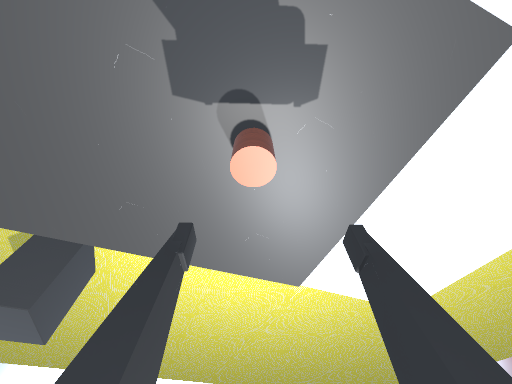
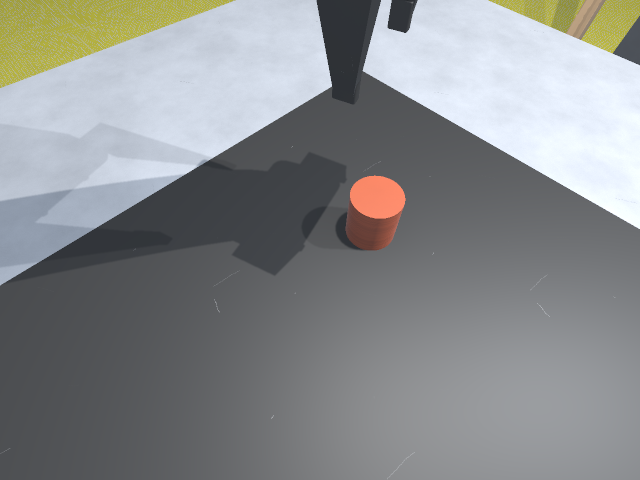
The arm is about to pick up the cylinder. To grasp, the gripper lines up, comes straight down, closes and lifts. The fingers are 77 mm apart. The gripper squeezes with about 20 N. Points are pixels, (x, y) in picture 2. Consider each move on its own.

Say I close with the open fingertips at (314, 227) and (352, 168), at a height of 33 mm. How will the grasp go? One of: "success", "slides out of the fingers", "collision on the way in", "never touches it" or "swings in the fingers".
never touches it

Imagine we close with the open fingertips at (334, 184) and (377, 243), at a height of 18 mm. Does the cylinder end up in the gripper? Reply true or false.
true

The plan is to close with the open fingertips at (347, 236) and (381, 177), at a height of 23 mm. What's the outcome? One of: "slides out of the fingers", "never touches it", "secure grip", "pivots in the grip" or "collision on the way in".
secure grip

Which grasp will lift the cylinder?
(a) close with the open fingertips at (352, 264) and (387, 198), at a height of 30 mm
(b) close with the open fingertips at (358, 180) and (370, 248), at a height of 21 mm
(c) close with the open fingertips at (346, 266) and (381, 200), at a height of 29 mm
(b)
